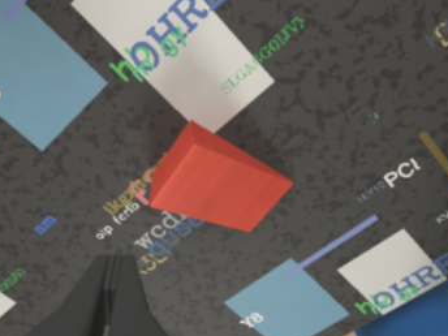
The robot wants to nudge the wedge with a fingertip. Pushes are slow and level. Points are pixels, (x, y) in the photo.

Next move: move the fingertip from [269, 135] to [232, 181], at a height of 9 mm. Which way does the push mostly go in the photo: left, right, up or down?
down

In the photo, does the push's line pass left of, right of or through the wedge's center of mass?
Right of it

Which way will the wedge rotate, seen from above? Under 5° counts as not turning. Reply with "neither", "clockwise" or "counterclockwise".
clockwise
